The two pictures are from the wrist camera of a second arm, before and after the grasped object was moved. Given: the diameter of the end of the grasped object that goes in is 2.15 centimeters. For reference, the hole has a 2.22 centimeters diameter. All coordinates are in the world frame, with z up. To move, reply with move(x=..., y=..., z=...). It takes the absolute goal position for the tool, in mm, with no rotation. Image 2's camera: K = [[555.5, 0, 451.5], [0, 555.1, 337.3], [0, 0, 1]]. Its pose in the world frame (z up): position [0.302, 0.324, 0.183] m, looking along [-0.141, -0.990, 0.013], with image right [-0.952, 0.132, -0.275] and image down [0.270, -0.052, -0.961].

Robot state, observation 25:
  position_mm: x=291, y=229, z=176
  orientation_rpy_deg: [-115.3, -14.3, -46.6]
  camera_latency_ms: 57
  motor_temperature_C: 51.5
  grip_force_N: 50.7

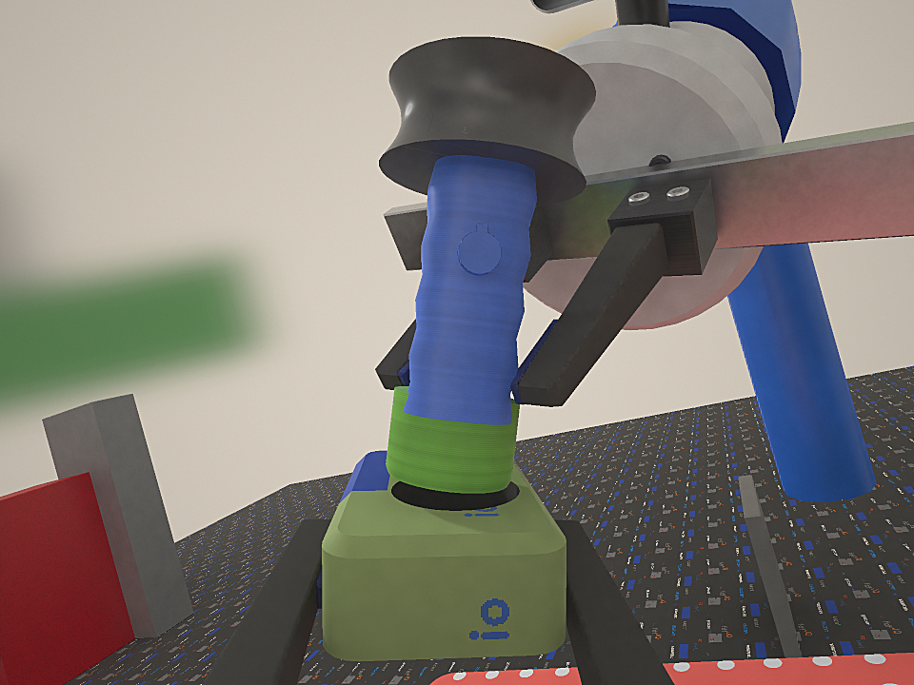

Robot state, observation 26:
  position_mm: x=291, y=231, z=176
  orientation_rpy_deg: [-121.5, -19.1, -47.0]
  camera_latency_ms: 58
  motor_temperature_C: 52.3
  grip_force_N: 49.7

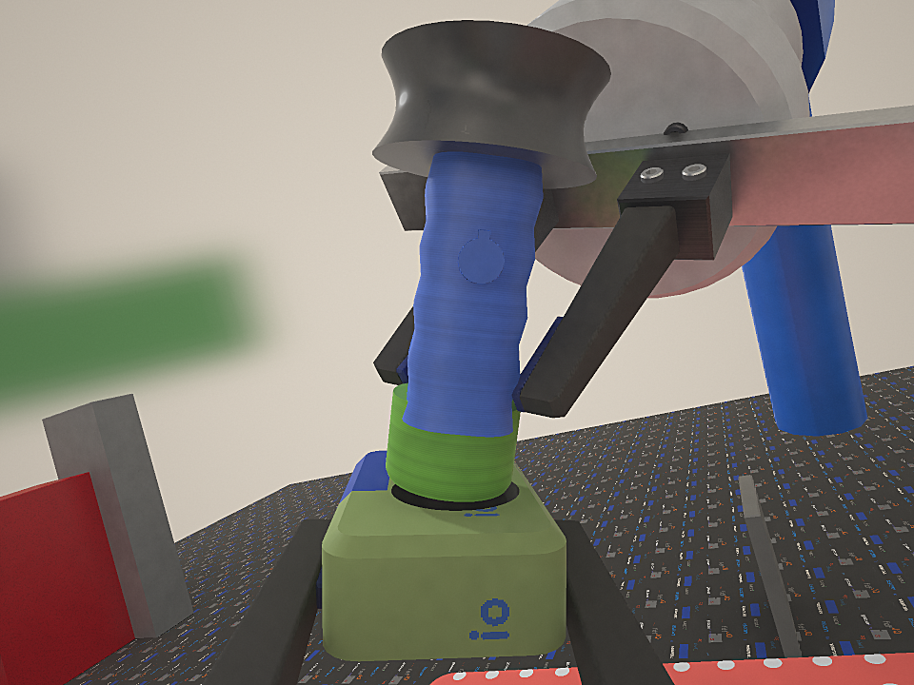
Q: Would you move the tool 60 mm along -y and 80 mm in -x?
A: move(x=211, y=171, z=176)
